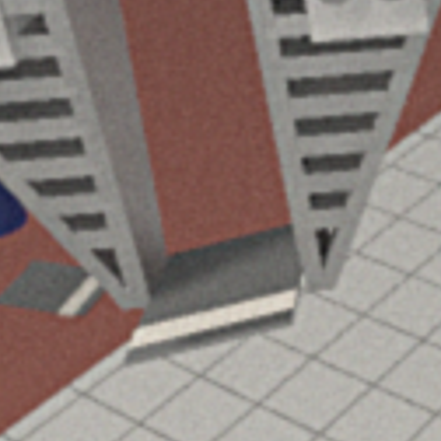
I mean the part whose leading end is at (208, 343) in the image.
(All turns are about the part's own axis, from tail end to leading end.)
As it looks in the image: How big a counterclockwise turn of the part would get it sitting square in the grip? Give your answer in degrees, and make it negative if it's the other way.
-9
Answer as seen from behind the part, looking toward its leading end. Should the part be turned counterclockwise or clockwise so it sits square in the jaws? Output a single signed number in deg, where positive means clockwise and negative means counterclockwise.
-9
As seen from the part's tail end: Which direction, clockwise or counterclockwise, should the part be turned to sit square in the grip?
Counterclockwise
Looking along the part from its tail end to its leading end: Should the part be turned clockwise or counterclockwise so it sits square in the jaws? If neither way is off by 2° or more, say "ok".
Counterclockwise
